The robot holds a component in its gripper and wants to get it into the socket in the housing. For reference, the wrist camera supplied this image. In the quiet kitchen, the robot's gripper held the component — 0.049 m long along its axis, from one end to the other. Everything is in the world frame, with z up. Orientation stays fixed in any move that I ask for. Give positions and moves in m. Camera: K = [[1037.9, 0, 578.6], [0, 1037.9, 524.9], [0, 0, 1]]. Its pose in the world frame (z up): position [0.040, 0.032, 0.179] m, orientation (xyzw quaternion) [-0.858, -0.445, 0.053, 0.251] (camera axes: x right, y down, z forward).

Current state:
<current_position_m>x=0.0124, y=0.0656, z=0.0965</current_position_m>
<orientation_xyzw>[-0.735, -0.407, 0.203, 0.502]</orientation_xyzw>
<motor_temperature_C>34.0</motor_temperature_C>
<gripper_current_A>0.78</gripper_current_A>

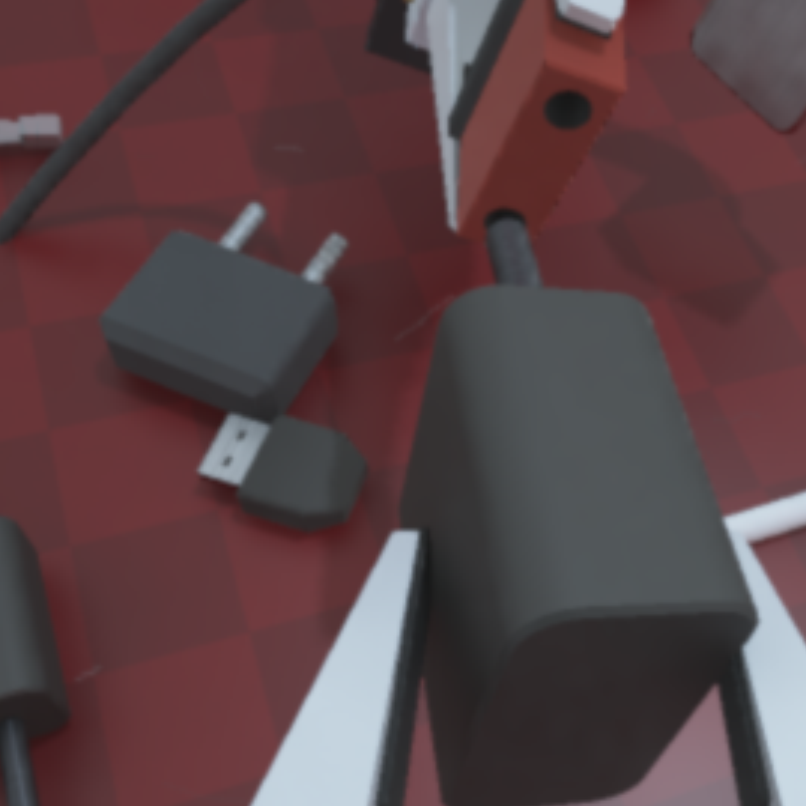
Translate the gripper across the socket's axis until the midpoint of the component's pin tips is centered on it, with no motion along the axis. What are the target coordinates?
x=0.0154, y=0.0698, z=0.0951
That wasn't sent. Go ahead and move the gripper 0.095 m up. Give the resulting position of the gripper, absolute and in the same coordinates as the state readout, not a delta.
x=0.0124, y=0.0656, z=0.1915
